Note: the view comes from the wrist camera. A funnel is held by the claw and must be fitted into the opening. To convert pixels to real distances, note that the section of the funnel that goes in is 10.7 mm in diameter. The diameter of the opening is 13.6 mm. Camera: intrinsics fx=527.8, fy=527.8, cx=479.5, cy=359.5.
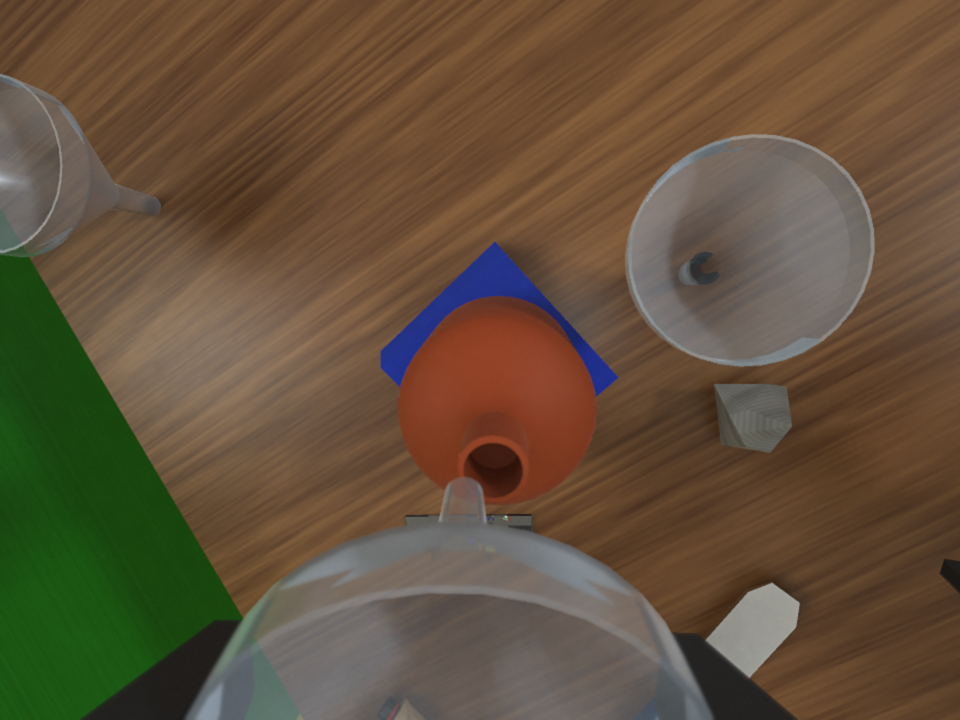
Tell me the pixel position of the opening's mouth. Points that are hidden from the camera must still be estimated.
(493, 470)
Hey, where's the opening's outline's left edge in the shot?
(463, 467)
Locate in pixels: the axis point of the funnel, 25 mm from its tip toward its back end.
(461, 564)
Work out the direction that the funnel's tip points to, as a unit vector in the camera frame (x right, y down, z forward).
[-0.01, -0.25, 0.97]
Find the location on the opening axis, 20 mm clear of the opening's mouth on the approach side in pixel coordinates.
(490, 516)
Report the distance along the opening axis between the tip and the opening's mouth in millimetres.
3.2 mm
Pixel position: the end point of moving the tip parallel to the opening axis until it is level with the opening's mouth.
(464, 487)
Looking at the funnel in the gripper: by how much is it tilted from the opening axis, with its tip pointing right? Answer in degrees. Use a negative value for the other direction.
-3
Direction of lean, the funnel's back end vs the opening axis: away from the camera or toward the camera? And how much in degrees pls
1° away
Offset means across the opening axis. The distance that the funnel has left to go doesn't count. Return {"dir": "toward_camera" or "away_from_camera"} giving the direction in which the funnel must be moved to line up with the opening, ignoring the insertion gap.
{"dir": "toward_camera"}
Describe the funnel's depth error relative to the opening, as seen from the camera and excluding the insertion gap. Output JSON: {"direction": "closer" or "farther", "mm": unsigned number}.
{"direction": "farther", "mm": 5.0}
